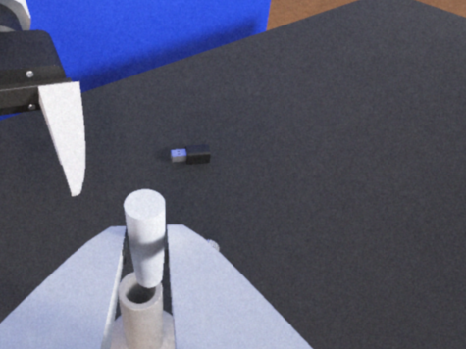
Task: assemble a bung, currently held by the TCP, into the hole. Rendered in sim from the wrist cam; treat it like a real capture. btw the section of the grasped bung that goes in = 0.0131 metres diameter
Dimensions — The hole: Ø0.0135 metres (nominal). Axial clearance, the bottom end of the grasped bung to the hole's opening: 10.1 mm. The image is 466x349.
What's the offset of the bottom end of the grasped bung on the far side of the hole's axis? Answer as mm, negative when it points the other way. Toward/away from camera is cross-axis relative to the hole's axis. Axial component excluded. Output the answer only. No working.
-1
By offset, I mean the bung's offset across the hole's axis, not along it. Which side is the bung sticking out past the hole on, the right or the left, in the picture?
right
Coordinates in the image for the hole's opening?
(140, 289)
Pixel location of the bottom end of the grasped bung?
(149, 276)
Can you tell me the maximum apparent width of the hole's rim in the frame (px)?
32 px
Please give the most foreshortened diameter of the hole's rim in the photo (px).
28 px
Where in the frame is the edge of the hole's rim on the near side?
(140, 303)
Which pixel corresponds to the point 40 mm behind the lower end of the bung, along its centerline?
(144, 209)
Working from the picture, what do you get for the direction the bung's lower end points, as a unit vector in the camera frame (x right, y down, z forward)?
[0.02, 0.75, 0.66]
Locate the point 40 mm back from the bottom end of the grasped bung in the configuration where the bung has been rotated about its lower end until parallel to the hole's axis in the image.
(144, 210)
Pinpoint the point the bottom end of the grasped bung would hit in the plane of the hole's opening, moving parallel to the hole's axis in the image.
(149, 289)
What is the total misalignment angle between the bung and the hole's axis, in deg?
1°
